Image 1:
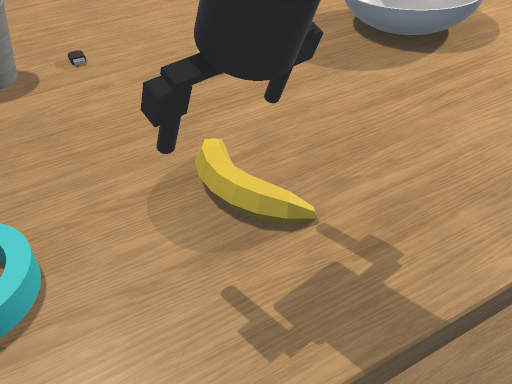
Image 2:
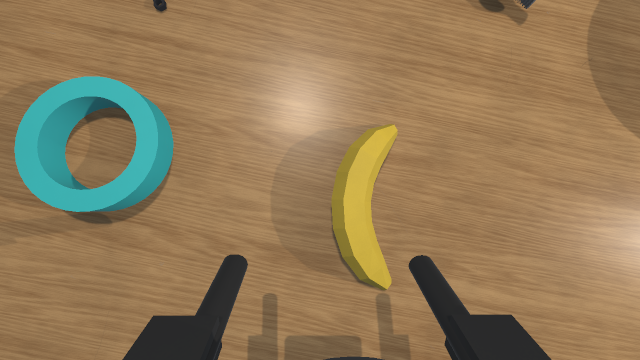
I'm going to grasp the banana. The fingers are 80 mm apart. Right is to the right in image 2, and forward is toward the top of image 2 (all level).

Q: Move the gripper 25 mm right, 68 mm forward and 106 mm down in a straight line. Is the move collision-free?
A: No
